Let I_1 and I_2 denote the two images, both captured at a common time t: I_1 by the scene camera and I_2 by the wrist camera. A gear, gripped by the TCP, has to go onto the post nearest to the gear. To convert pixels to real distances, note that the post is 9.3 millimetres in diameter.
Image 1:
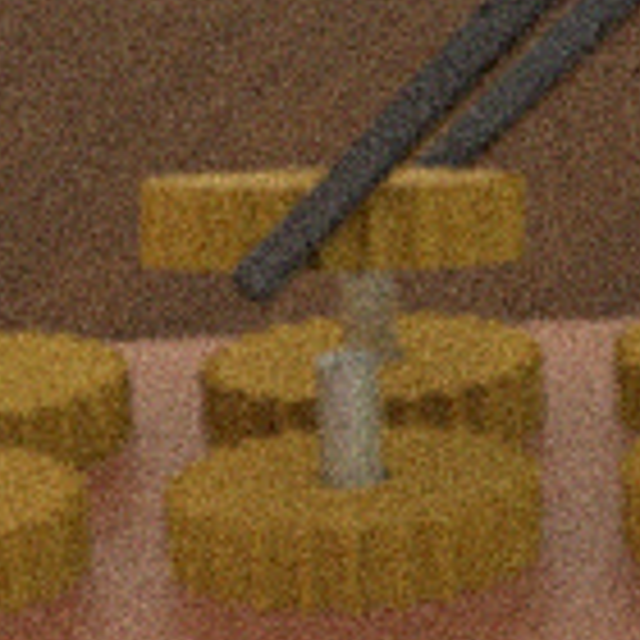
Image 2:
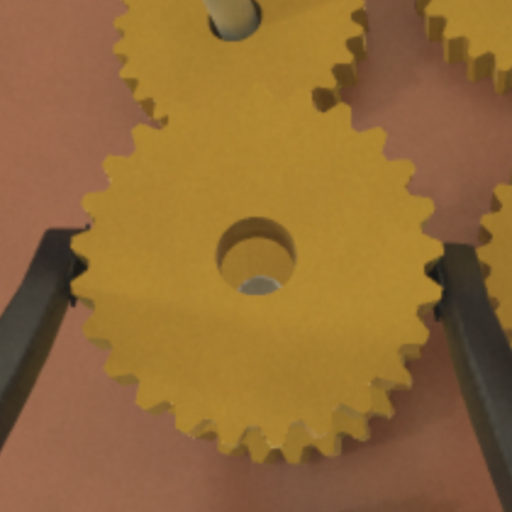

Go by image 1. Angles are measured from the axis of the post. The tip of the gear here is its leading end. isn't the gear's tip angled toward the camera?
yes
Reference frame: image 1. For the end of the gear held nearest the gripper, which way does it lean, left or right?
right
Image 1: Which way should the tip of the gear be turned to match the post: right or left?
Right
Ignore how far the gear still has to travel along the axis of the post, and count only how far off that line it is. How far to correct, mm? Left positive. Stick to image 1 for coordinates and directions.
-1 mm
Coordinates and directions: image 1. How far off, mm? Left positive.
1 mm
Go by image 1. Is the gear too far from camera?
Yes
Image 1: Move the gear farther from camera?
No
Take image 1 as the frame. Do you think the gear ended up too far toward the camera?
No
